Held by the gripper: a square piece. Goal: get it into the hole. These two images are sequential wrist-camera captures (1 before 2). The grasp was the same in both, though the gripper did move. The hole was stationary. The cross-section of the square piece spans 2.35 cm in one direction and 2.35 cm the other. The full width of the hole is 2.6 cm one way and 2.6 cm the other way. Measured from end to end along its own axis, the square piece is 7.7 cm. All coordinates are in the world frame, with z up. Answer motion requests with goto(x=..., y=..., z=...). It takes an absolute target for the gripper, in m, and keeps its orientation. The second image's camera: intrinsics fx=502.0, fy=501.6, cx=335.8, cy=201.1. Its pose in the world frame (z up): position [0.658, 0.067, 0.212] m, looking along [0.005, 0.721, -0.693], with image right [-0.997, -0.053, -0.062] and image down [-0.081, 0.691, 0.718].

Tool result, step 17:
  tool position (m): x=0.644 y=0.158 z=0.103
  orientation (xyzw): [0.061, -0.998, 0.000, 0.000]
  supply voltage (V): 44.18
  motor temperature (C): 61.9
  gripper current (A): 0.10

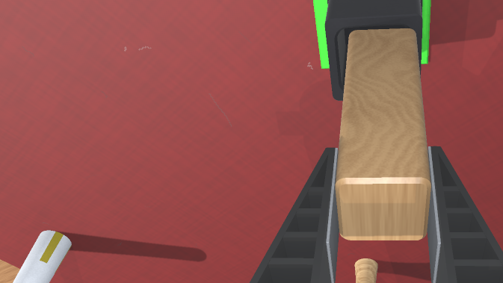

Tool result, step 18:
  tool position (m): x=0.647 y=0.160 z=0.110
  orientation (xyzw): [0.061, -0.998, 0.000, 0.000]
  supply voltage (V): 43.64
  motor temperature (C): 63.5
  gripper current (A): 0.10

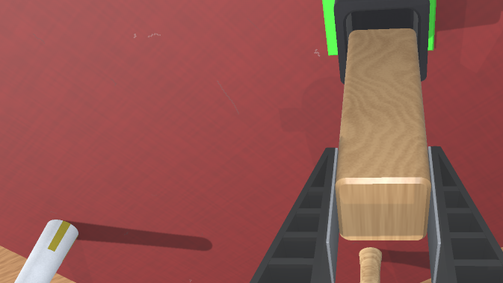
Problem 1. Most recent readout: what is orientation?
[0.061, -0.998, 0.000, 0.000]

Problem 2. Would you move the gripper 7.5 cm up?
goto(x=0.647, y=0.160, z=0.185)
